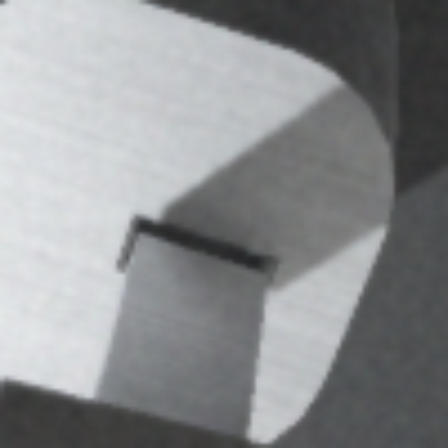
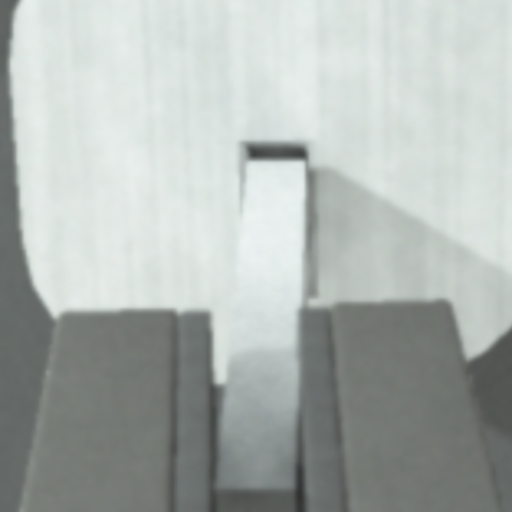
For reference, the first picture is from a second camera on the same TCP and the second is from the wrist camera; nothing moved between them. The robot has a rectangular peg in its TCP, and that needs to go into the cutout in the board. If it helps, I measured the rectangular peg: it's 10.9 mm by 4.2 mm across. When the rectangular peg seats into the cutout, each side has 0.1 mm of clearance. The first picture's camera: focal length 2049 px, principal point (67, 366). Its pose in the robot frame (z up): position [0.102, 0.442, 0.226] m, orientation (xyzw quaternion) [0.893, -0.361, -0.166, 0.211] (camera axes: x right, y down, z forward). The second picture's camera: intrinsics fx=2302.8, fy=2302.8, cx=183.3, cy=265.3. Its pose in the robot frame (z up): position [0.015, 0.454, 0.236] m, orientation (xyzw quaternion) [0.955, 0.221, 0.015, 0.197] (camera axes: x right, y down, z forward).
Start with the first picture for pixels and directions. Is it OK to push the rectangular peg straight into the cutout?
Yes. It's lined up and straight, so guide it straight in.
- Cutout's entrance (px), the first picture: (196, 264)
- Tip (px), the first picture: (196, 275)
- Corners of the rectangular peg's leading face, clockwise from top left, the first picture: (138, 232), (269, 275), (252, 318), (123, 276)
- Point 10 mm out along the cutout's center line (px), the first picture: (185, 323)
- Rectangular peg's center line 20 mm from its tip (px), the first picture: (171, 403)
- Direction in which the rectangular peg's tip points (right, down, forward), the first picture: [0.14, -0.50, 0.86]
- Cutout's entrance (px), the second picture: (278, 220)
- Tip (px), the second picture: (278, 231)
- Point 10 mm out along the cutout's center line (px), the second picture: (276, 273)
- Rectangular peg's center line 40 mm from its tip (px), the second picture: (263, 493)
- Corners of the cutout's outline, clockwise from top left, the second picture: (246, 149), (307, 148), (310, 290), (251, 291)
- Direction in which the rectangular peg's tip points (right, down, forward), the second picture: [0.06, -0.38, 0.92]
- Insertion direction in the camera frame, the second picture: [0.06, -0.38, 0.92]
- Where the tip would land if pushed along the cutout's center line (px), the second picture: (279, 222)
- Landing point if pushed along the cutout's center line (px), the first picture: (198, 265)
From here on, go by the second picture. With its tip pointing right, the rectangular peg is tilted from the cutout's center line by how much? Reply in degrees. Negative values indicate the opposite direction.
0
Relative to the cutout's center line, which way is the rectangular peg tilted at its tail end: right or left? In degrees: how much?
0°
